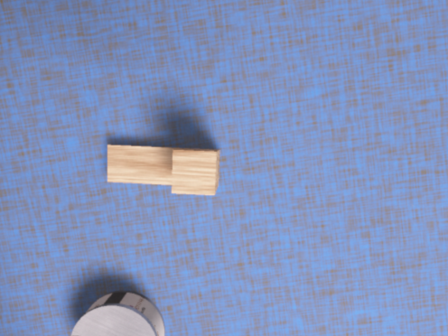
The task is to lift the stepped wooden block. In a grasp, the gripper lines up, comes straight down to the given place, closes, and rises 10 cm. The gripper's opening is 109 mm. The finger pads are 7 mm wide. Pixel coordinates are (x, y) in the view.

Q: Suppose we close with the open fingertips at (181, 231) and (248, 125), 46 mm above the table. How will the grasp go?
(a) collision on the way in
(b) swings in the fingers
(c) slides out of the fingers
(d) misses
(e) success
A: c
